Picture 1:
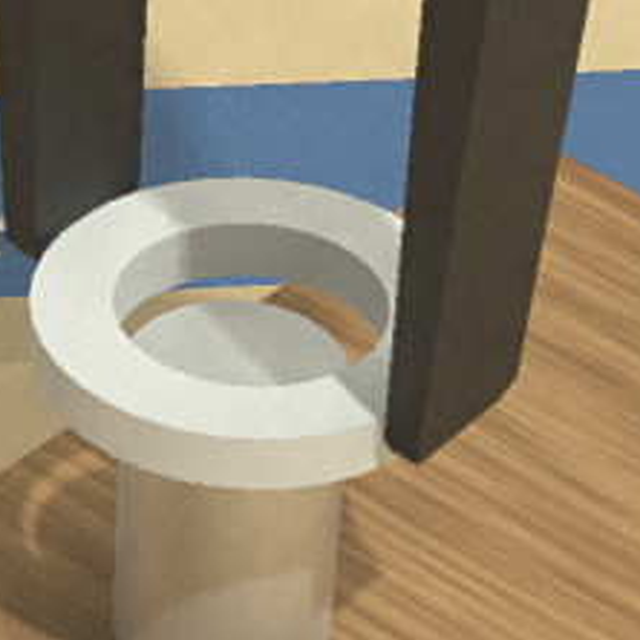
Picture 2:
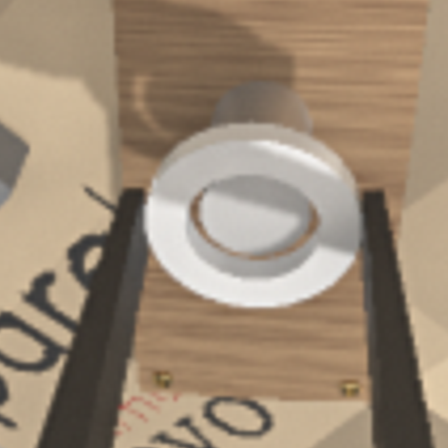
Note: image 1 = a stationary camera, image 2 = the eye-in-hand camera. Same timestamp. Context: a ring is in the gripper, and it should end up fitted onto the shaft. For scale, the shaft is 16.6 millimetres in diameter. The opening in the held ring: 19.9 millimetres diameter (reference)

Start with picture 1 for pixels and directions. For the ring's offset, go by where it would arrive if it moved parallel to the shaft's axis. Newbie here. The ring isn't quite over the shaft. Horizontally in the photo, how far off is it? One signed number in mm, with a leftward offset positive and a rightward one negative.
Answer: -0.8 mm
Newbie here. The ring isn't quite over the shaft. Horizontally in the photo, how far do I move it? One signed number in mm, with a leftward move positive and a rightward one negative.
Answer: +0.8 mm
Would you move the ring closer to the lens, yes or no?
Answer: Yes
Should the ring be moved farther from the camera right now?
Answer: No
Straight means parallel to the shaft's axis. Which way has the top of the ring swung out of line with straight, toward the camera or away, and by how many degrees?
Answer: Away from the camera, 2°
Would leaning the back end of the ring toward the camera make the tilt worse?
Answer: No
